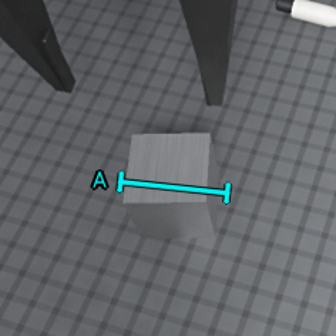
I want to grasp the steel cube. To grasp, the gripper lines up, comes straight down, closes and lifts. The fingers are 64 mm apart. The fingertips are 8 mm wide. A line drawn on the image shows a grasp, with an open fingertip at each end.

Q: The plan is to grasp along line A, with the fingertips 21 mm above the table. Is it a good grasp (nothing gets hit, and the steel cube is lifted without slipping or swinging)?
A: Yes.
